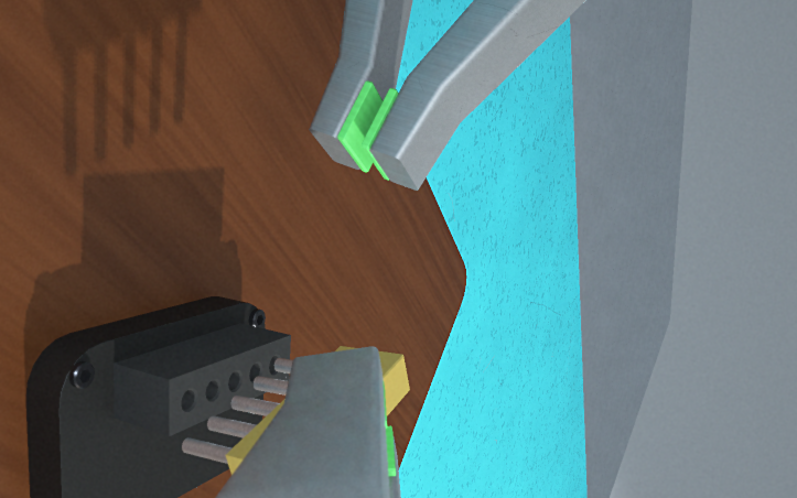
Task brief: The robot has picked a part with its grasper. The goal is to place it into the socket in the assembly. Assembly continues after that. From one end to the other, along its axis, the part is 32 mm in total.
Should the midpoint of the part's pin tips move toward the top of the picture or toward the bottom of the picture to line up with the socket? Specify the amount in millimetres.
up, 4.5 mm
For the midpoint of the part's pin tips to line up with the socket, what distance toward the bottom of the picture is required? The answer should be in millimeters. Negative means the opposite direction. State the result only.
-4.5
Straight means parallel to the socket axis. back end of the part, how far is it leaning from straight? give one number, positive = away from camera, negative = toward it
-5°
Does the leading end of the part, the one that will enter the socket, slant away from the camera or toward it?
away
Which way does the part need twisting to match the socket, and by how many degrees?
Clockwise, 18°
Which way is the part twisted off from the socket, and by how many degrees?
Counterclockwise, 18°
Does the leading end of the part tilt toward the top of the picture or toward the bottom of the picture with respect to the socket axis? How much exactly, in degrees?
down, 4 degrees
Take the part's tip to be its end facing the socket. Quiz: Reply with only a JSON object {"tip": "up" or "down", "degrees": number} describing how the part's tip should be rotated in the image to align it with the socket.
{"tip": "up", "degrees": 4}
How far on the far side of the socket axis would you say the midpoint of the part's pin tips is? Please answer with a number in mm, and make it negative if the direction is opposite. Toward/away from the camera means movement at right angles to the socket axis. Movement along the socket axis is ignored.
-9.8
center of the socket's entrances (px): [235, 381]
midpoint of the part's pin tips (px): [235, 402]
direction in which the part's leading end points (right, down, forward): [-0.83, -0.09, 0.55]
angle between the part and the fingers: 59 degrees
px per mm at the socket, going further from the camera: 2.5
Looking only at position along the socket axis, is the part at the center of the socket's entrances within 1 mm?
no
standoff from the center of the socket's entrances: 8.6 mm
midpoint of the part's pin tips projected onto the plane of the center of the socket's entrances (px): [205, 393]
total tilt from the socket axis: 6 degrees
